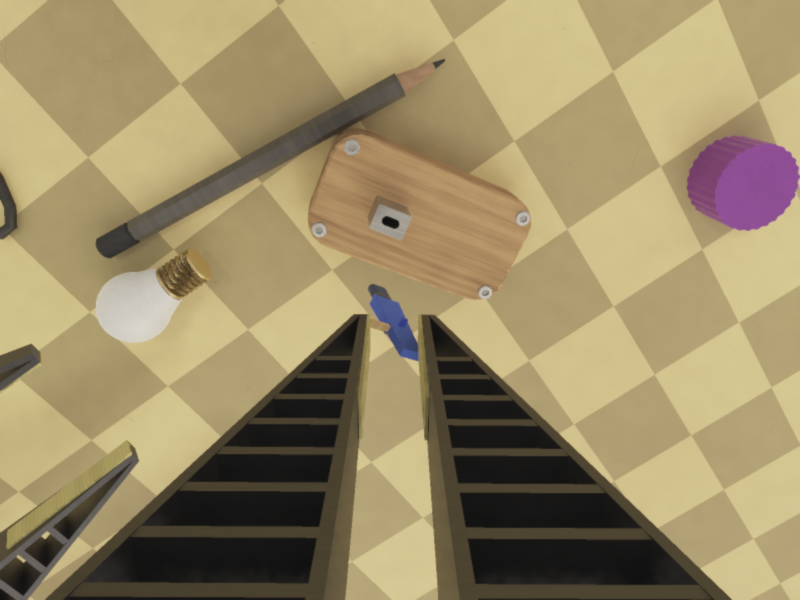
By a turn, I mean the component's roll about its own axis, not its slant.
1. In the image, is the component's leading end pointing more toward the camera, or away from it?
Away
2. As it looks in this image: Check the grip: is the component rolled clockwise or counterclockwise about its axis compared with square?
Clockwise
